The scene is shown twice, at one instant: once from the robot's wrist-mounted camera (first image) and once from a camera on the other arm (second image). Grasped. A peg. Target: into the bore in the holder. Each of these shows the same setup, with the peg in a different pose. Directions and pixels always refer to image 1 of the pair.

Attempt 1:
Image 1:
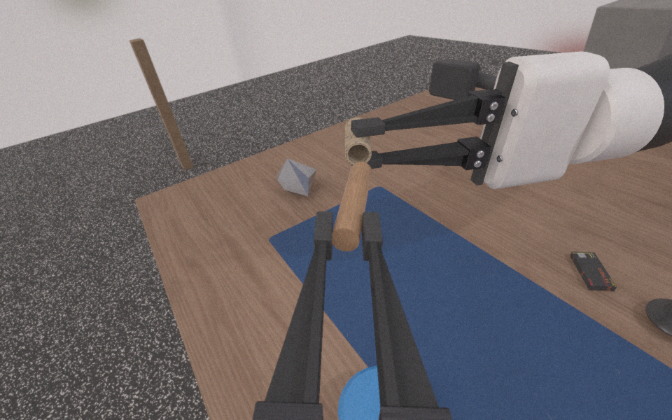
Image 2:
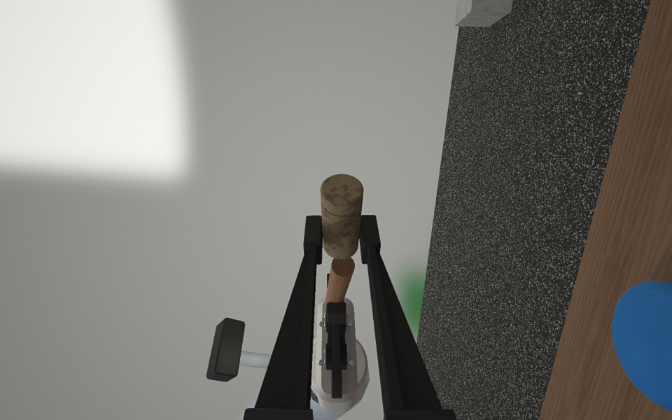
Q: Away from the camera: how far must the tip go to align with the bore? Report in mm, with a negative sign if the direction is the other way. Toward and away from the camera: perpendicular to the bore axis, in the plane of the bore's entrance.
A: -1.6

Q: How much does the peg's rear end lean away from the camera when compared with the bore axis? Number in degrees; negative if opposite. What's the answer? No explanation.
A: -5

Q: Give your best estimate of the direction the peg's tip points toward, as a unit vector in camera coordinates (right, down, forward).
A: [0.19, -0.53, 0.83]

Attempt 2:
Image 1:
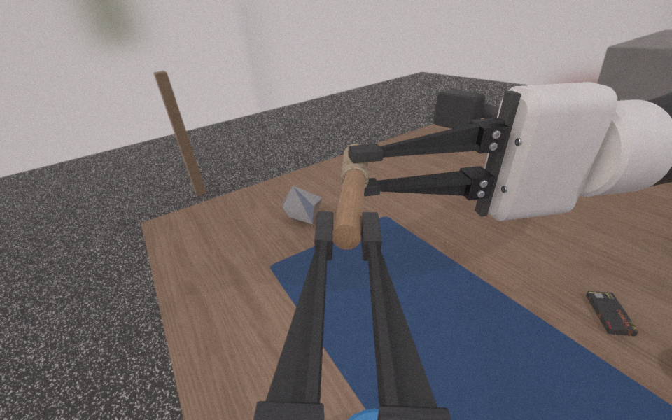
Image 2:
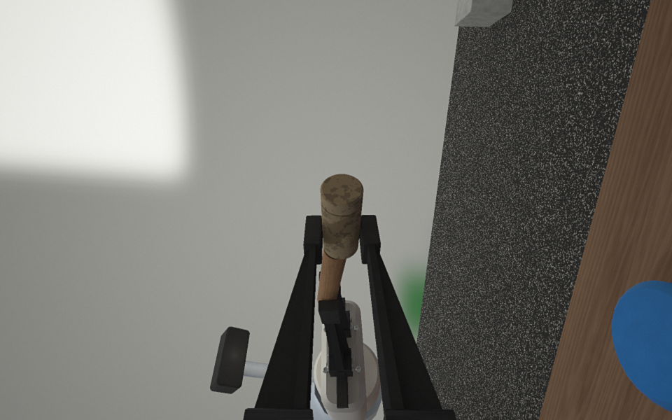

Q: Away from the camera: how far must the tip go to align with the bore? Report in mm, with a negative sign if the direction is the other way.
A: 2.3

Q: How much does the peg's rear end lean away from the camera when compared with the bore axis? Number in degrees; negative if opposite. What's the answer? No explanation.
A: -5

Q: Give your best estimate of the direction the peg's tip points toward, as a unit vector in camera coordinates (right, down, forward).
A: [0.13, -0.44, 0.89]

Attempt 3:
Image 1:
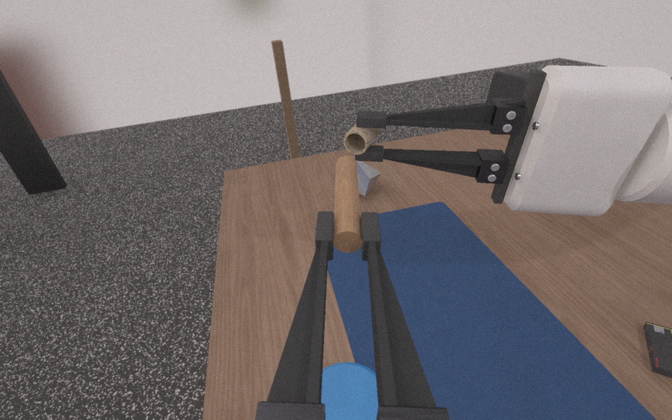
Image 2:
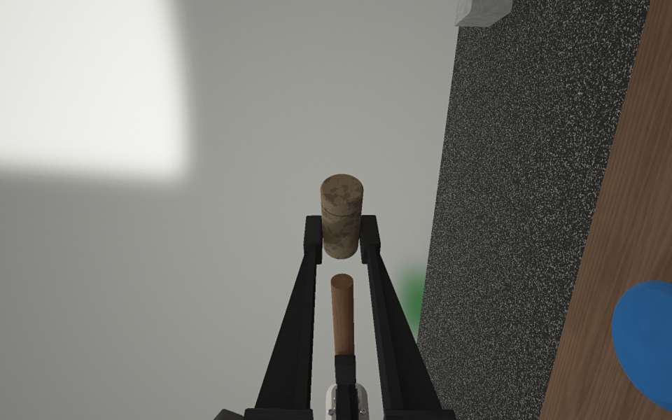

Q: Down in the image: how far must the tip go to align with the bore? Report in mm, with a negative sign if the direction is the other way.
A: -0.9

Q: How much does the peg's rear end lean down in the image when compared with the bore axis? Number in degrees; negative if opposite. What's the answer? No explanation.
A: 2

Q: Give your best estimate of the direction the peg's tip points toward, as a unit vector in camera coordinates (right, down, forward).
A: [0.04, -0.59, 0.80]

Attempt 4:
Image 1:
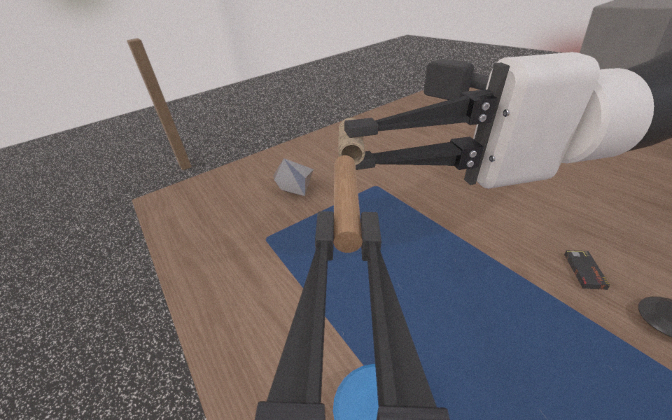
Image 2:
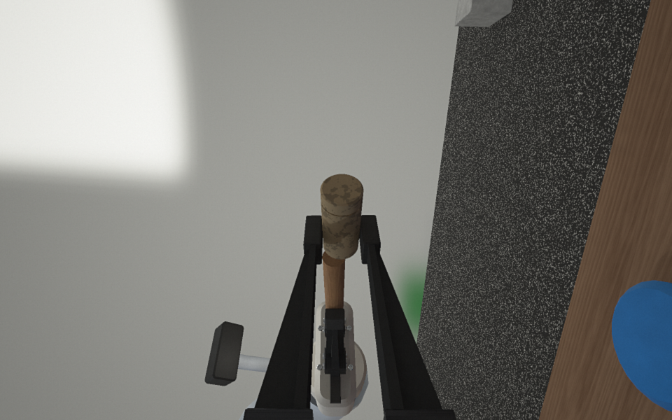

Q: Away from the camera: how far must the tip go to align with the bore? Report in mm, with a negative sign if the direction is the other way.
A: 3.6

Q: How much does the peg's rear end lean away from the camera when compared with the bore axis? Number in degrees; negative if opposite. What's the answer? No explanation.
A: 0

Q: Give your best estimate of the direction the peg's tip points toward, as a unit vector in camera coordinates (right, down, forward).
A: [0.02, -0.60, 0.80]

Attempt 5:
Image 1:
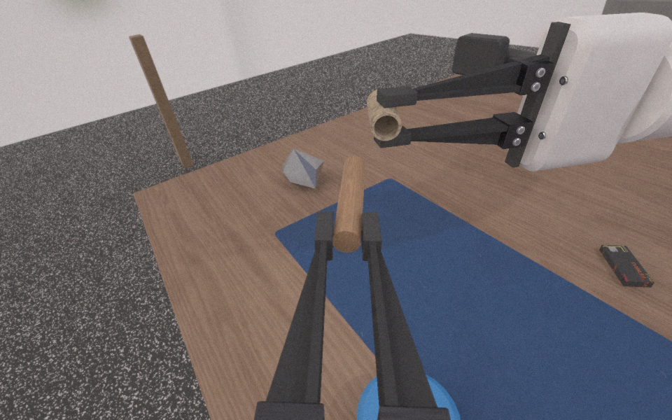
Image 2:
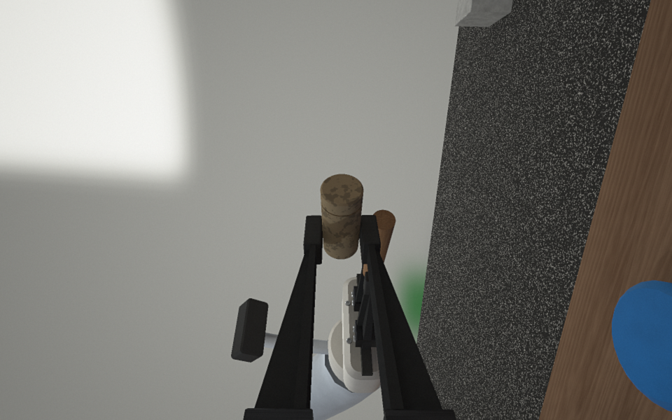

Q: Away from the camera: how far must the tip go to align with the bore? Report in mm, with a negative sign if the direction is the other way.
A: -19.2

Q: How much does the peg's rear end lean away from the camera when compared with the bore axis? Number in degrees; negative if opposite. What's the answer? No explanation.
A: -1

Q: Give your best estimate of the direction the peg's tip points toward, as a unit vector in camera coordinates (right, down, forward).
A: [0.12, -0.59, 0.80]

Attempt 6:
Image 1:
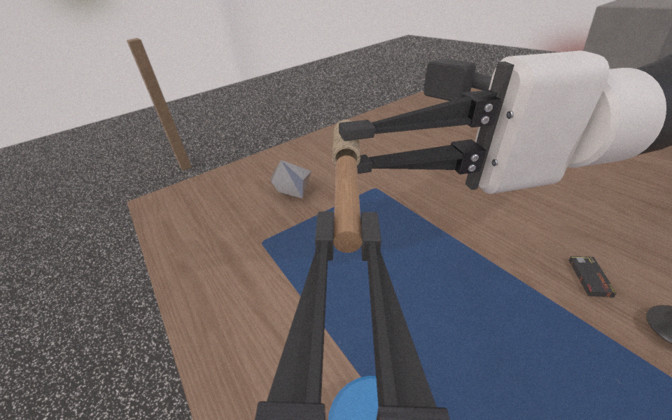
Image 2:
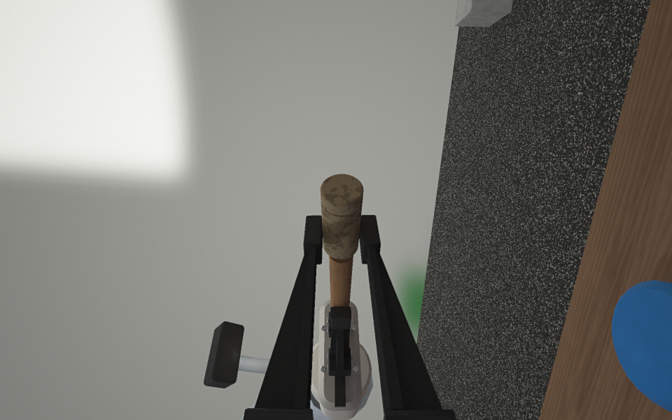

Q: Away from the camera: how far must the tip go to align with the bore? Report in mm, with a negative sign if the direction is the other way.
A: -0.4

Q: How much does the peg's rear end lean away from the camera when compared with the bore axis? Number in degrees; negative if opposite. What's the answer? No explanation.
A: 0

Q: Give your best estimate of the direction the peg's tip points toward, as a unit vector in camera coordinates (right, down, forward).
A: [0.04, -0.59, 0.80]
